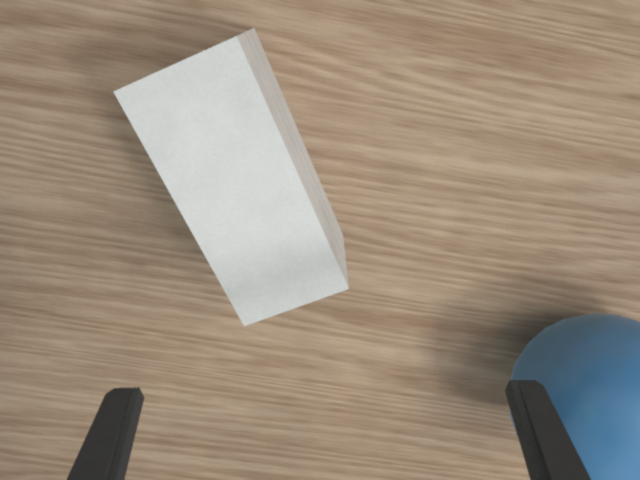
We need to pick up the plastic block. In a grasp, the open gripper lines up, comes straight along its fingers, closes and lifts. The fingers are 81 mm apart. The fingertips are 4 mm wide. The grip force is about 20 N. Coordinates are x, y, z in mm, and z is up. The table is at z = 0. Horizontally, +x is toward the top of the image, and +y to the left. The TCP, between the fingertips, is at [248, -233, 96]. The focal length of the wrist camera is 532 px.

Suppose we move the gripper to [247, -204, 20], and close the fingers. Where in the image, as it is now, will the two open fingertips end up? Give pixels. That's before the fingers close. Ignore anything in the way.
[125, 248] and [354, 243]

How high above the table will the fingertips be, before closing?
20 mm

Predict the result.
It's held firmly, and lifts cleanly.

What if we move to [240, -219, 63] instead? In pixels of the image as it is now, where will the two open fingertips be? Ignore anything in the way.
[132, 336] and [415, 331]

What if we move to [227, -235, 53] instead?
[200, 351] and [458, 346]

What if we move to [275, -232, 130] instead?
[37, 405] and [600, 394]

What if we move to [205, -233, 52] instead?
[200, 403] and [444, 398]

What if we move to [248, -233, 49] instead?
[188, 287] and [455, 281]

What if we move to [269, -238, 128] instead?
[98, 422] and [628, 412]

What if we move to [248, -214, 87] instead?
[75, 364] and [413, 357]
